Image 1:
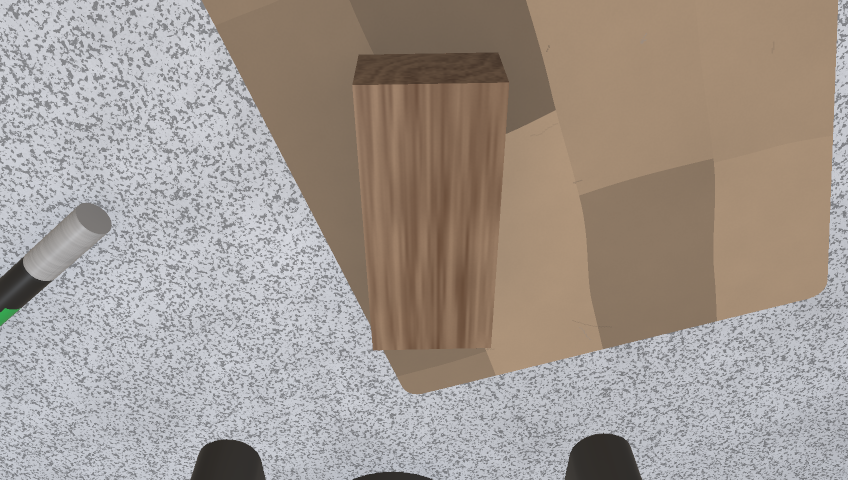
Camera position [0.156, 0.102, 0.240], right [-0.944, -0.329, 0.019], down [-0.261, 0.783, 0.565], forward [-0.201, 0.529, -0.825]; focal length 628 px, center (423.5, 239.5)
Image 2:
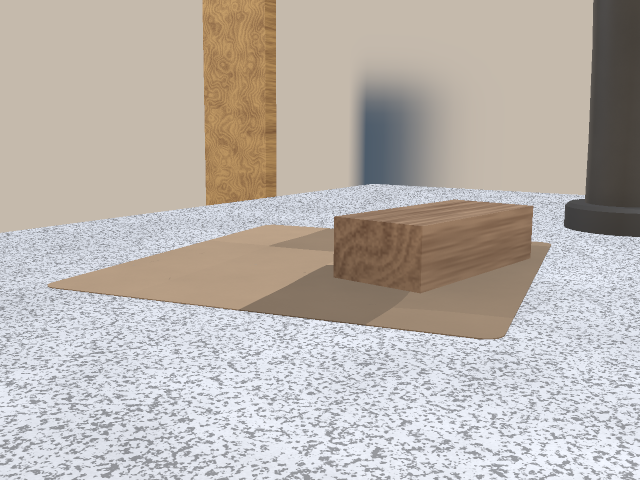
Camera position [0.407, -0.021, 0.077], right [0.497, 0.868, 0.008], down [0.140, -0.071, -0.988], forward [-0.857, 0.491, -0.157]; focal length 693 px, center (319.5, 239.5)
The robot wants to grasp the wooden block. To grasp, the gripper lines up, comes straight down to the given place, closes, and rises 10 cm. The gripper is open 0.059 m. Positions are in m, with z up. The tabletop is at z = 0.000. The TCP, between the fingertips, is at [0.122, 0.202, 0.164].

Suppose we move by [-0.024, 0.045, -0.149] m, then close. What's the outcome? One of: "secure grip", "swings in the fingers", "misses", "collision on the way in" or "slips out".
secure grip
